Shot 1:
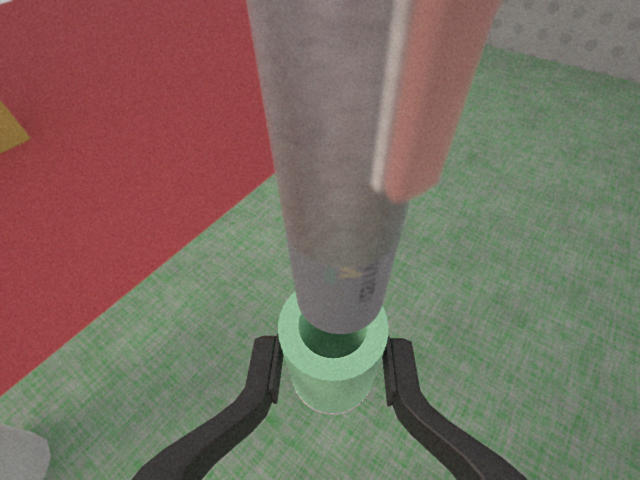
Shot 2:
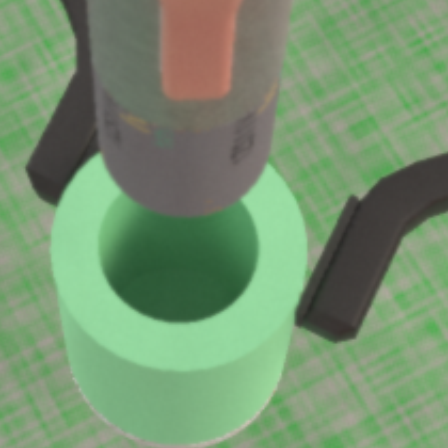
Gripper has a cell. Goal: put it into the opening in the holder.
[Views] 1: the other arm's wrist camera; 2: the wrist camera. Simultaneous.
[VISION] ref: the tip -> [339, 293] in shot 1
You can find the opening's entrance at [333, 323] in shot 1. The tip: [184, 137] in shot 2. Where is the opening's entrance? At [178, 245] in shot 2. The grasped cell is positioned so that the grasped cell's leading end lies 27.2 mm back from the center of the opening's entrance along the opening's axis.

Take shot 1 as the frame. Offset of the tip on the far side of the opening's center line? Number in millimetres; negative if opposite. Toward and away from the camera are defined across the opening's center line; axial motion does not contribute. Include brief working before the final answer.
Shot 1: tip at [339, 293], opening at [333, 323]
Shot 2: tip at [184, 137], opening at [178, 245]
Let g be the gap along the axis, d the offset away from shot 1's camera, and s the offset to the right in shot 1
s ≈ 1.6 mm
In shot 1 it looks 7.2 mm out along the axis: 0.41 g + 0.91 d - 0.02 s = 7.2
In shot 2 it looks 13.2 mm out along the axis: 0.33 g - 0.85 d + 0.41 s = 13.2
Solving: g = 27.1 mm, d = -4.2 mm
=> -4.2
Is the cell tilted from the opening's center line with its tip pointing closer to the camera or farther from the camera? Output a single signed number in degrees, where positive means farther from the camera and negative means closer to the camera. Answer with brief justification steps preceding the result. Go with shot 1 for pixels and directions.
If it were straight, the cell would be seen about 29° from end-on
It's seen about 29° from end-on
Its back end leans 29 - 29 = 0°
=> 0
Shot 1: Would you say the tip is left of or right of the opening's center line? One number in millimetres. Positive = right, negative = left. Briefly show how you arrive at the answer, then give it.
Tip at [339, 293], opening at [333, 323]
Gap along the axis ≈ 27.2 mm
Pushed straight in, it lands at [337, 337]
Its miss has a component of 5.2 px right
Scale that way ≈ 3.23 px/mm
Offset = 5.2 / 3.23 = 1.6 mm
=> 1.6
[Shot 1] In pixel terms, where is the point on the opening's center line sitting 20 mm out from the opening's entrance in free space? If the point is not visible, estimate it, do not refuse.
[333, 292]
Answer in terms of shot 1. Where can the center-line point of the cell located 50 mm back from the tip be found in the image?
[348, 97]
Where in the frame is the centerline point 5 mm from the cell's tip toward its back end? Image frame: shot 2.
[185, 121]
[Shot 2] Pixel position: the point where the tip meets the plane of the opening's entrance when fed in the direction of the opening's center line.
[182, 213]
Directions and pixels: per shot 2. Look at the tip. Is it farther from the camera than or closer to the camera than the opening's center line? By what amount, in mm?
Farther, 4.6 mm
